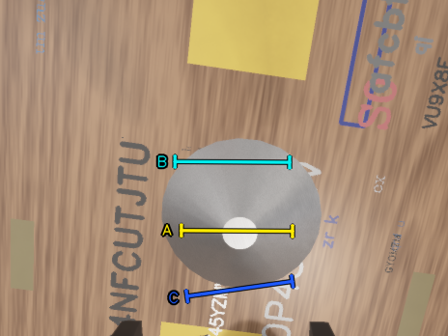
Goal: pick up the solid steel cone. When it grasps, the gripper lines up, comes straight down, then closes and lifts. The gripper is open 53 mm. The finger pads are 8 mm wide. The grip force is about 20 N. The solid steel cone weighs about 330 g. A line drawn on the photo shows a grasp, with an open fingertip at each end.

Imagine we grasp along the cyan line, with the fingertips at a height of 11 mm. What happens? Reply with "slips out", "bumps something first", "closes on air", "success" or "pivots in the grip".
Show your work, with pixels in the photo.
Open fingertips: (174, 161) and (289, 162)
Way in: clear.
Between the pads: nothing. They close 3 mm short of it.
Answer: closes on air
